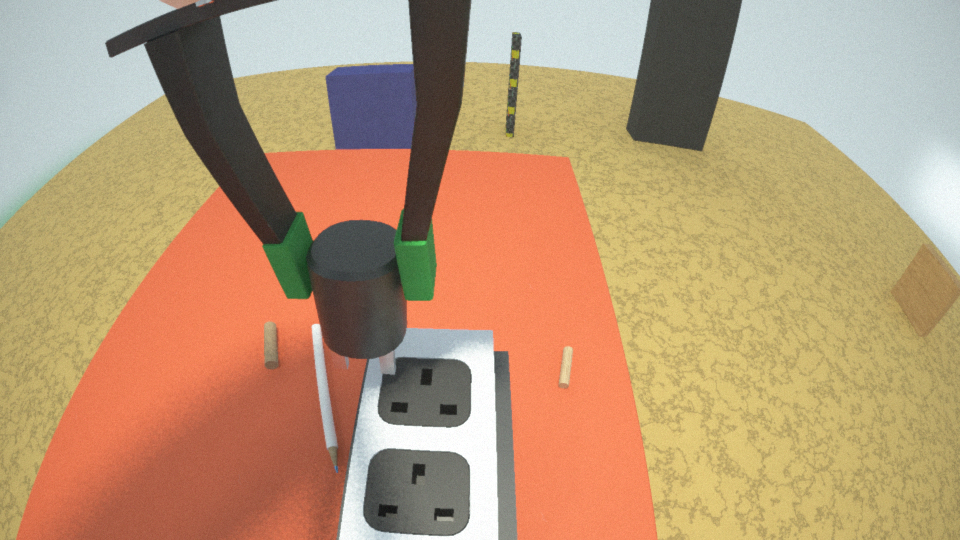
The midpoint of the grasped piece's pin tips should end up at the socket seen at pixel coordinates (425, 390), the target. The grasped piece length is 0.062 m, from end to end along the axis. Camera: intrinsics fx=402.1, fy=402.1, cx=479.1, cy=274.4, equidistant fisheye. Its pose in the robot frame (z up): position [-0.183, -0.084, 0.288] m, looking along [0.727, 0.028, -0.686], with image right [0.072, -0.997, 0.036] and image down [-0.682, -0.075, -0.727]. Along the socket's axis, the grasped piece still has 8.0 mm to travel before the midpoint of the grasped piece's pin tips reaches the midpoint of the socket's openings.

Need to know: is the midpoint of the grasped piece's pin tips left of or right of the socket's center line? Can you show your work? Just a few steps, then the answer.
Tip at (368, 353), socket at (425, 390)
Gap along the axis ≈ 8.0 mm
Pushed straight in, it lands at (371, 362)
Its miss has a component of 46.0 px left
Scale that way ≈ 2.1 px/mm
Offset = 46.0 / 2.1 = 21.9 mm
Final answer: Left
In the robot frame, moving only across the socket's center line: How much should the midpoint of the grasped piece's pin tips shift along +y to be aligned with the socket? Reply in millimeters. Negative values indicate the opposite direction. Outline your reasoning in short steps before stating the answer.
Move right ≈ 21.9 mm, along [0.38, -0.93, 0.00]
Move farther from the camera ≈ -21.9 mm, along [0.93, 0.38, 0.00]
y: 21.9 × -0.93 + -21.9 × 0.38 = -28.7 mm
Final answer: -28.7
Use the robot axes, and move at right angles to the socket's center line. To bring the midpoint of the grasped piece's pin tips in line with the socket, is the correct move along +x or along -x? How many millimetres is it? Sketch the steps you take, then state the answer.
Move right ≈ 21.9 mm, along [0.38, -0.93, 0.00]
Move farther from the camera ≈ -21.9 mm, along [0.93, 0.38, 0.00]
x: 21.9 × 0.38 + -21.9 × 0.93 = -12.0 mm
Final answer: -x, 12.0 mm
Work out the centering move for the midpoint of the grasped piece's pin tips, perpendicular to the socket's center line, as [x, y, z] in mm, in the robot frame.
[-11.9, -28.5, 0.0]
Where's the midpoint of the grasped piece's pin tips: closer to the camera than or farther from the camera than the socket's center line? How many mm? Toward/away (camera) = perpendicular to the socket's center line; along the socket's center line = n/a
Farther, 21.9 mm
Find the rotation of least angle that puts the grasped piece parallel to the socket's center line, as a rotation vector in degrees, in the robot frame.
[-4, -5, 0]
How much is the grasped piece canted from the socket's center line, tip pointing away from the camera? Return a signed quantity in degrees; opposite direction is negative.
-4
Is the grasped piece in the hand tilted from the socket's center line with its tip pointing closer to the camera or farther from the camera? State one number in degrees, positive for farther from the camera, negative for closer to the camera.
-4
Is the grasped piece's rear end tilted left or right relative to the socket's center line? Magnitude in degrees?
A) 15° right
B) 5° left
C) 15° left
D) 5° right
D
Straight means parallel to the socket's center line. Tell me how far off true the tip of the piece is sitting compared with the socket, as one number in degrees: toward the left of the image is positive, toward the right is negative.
5°
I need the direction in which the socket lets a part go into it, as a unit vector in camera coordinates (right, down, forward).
[-0.04, 0.73, 0.69]
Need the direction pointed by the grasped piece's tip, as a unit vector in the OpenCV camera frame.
[-0.10, 0.78, 0.61]
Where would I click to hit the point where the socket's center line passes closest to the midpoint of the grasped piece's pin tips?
(424, 381)
